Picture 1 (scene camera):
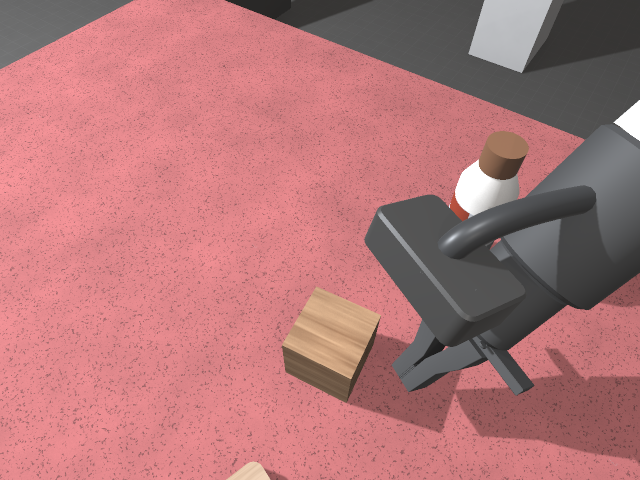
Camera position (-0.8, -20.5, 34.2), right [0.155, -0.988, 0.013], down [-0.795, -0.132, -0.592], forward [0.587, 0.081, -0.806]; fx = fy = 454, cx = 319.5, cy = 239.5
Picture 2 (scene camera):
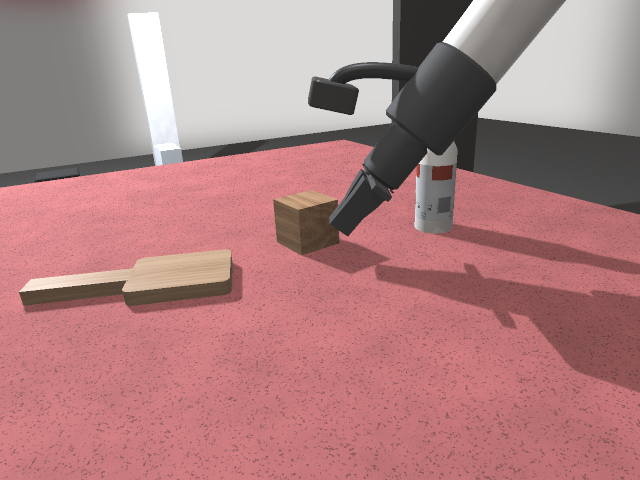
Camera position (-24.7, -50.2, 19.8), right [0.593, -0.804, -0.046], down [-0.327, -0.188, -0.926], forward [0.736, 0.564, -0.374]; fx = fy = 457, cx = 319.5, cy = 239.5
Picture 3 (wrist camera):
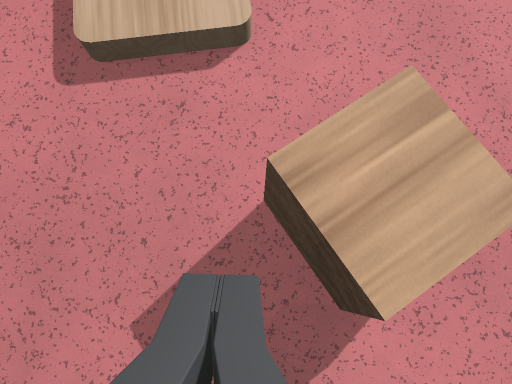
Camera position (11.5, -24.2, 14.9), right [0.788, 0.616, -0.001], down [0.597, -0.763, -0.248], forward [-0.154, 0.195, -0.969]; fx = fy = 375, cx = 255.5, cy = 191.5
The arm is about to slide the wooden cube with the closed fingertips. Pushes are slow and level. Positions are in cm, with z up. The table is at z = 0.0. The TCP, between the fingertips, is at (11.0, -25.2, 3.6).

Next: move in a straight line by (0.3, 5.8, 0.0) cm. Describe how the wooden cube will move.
It slides, and turns clockwise by about 30° (seen from above).
